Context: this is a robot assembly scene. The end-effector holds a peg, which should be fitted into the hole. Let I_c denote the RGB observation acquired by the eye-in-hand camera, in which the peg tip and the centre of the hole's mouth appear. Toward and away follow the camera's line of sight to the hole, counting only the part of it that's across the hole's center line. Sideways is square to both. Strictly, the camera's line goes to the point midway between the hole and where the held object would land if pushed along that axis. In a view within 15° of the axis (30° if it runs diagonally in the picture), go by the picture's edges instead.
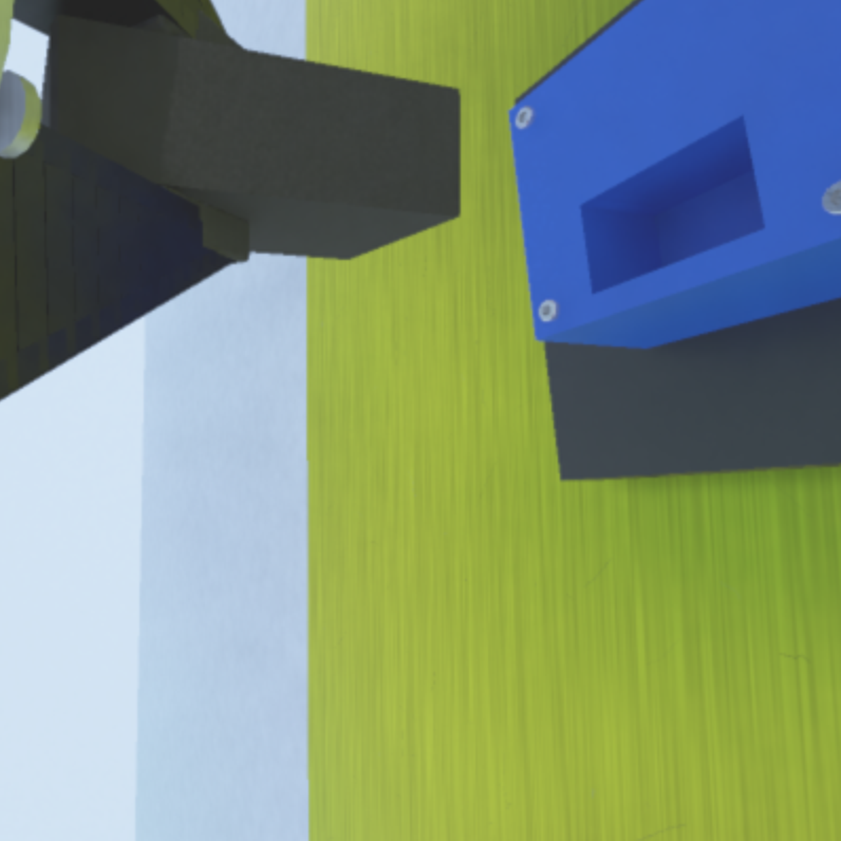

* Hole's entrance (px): x=659, y=215
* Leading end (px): x=400, y=186
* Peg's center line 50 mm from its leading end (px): x=106, y=150
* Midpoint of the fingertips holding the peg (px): x=211, y=164
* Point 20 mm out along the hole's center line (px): x=575, y=202
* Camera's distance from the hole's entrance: 15.1 cm
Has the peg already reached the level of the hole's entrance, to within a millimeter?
No
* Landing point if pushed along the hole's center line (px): x=645, y=222
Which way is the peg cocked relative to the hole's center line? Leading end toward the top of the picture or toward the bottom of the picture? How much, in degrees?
Up, 1.1 degrees
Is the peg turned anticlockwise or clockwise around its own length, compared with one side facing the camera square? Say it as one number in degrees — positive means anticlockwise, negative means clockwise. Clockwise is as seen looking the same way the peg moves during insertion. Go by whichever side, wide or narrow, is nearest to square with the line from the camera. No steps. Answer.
+21.3
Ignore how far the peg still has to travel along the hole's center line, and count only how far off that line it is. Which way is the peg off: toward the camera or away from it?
Away from the camera, 2.3 mm.
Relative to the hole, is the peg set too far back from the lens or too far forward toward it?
Too far back from the lens, 2.3 mm.
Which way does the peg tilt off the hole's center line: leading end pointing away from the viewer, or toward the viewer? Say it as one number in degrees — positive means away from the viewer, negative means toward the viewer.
+2.2
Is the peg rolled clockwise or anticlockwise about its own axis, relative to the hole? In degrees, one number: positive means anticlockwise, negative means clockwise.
-10.3
